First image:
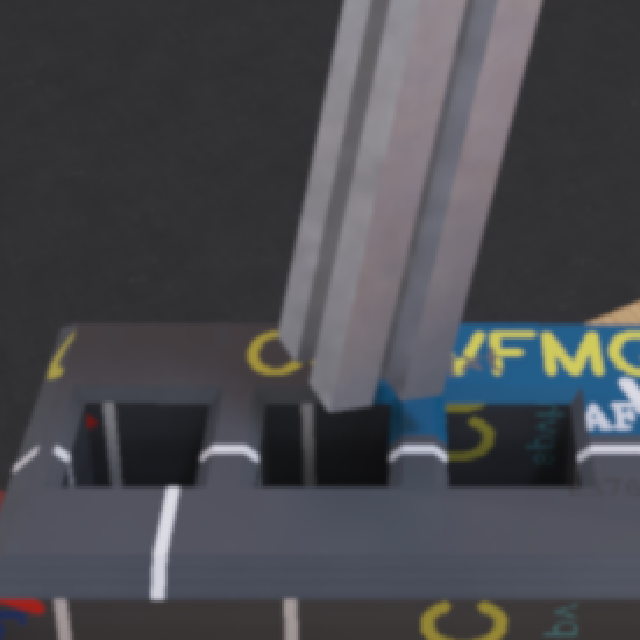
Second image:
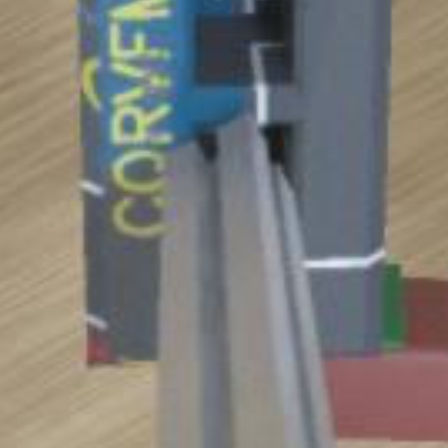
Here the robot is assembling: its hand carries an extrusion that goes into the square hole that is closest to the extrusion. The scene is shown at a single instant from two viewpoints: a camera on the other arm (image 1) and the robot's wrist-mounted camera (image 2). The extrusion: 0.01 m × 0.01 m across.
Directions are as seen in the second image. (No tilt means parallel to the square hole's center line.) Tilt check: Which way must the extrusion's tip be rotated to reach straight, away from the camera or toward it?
The tip must be rotated 11° toward the camera.

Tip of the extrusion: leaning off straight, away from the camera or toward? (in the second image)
Away

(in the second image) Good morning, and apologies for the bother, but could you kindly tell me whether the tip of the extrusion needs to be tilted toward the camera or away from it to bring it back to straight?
Toward

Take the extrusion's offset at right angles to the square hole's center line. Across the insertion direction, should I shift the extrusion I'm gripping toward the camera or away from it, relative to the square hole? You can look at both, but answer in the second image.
I should shift it away from the camera.

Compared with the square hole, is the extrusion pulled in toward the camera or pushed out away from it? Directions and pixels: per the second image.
Pulled in

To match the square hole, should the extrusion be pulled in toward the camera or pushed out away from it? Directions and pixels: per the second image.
Pushed out

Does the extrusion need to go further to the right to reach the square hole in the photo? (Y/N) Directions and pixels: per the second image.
Y

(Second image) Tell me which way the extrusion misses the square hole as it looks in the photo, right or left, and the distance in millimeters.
Left, 1.6 millimeters

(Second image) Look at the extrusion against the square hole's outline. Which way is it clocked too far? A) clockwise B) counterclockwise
B
